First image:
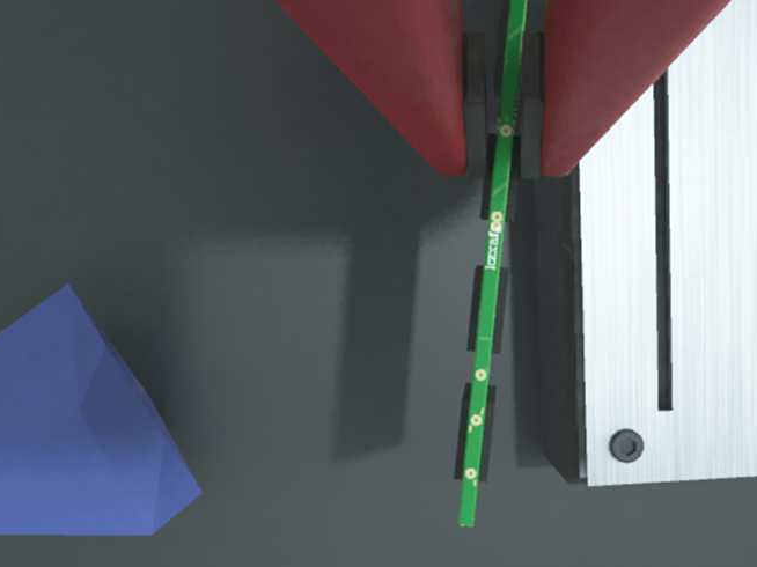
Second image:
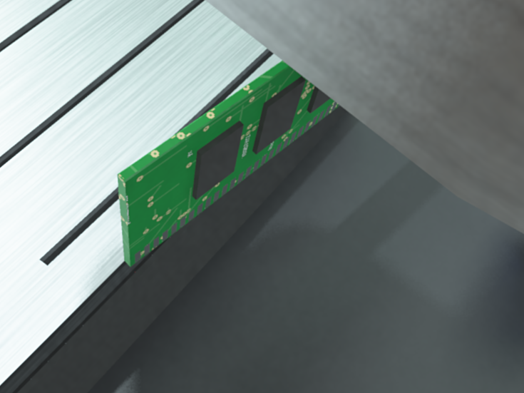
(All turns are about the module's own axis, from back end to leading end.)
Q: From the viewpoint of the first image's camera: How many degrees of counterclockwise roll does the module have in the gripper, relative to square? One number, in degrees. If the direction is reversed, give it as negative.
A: -6
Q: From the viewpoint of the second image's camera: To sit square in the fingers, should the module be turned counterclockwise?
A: Yes
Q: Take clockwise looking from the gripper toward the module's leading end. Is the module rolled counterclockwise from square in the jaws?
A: No
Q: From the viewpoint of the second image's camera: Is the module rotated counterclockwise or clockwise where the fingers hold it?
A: Clockwise
